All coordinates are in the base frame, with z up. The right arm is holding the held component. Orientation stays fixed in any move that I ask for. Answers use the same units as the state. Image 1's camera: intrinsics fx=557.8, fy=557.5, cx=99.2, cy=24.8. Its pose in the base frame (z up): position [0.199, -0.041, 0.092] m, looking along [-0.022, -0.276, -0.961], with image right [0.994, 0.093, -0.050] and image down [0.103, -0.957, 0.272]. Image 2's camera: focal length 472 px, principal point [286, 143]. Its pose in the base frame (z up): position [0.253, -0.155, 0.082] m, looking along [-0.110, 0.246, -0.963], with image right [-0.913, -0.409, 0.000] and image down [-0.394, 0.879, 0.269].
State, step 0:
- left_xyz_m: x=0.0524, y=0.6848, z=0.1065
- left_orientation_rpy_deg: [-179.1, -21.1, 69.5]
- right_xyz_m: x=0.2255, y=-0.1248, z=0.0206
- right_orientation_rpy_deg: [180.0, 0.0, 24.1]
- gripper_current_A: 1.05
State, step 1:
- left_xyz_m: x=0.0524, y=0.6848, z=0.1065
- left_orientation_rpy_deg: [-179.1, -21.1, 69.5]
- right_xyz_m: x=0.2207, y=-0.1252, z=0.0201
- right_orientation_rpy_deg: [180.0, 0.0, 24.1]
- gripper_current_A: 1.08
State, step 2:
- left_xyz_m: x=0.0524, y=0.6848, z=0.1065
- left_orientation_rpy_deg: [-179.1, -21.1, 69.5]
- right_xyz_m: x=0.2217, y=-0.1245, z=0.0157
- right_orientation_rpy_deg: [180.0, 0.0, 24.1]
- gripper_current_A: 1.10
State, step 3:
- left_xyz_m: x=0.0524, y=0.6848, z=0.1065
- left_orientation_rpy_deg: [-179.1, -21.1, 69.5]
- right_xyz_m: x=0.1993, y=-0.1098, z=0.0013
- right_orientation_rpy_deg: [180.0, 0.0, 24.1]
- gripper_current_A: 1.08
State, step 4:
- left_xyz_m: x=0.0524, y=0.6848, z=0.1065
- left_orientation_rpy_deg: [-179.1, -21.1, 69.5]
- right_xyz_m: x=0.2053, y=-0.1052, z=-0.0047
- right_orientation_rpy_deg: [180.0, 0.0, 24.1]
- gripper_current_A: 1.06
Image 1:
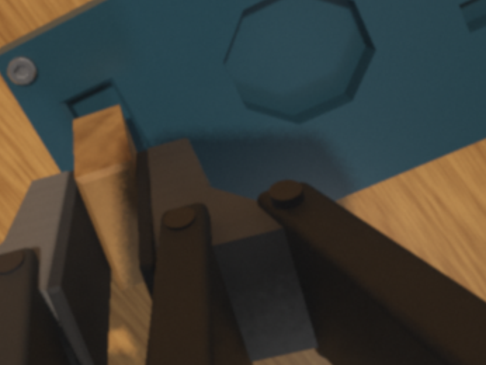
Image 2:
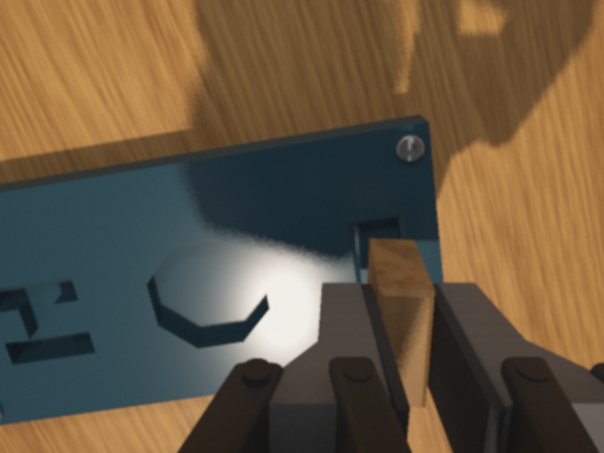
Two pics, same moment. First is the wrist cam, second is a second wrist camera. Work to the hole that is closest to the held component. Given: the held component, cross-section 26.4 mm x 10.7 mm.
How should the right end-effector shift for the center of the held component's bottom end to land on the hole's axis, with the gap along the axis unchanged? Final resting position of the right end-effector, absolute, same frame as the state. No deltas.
x=0.2052, y=-0.1050, z=-0.0047

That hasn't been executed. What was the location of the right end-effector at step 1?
x=0.2207, y=-0.1252, z=0.0201
